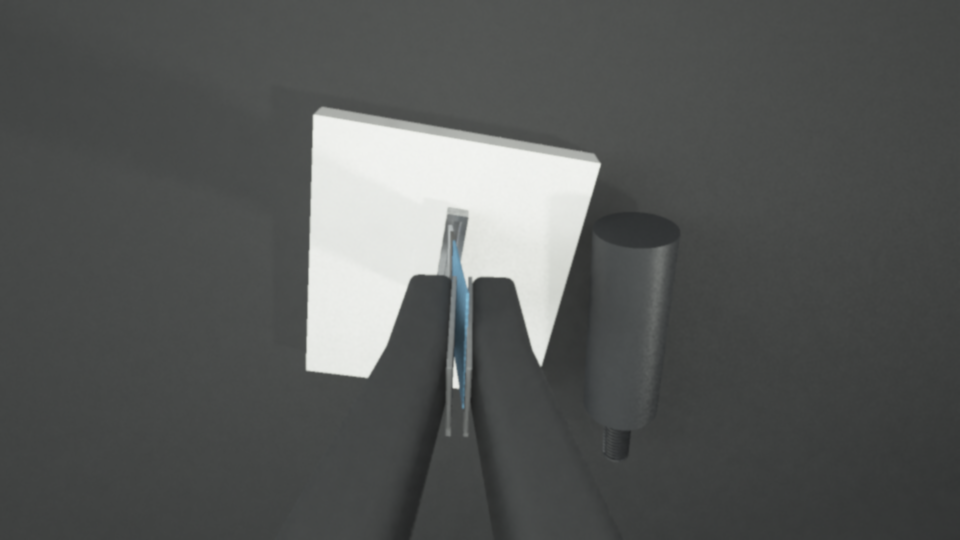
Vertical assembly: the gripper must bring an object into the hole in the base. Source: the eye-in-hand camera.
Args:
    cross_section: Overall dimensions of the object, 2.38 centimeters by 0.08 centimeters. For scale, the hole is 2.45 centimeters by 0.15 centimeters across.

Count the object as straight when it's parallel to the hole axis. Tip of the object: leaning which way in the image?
Left
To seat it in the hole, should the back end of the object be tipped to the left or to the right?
left
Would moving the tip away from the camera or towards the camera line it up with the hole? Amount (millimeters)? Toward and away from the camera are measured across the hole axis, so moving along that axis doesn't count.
0.0 mm
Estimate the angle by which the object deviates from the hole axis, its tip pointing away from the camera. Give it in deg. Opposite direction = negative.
+7
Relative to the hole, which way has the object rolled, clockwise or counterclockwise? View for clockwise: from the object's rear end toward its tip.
Counterclockwise
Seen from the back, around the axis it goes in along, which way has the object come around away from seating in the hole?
Counterclockwise
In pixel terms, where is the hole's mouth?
(449, 268)
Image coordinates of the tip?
(449, 272)
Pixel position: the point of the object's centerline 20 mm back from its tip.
(457, 311)
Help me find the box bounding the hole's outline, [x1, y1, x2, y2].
[439, 222, 460, 310]
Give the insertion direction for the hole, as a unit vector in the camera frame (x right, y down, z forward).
[-0.03, -0.49, 0.87]
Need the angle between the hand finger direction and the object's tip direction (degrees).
12 degrees
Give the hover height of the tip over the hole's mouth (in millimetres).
2.1 mm
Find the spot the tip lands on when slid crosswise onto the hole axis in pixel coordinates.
(448, 272)
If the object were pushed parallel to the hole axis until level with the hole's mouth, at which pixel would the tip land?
(449, 268)
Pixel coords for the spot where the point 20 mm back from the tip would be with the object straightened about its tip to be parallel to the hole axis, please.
(446, 321)
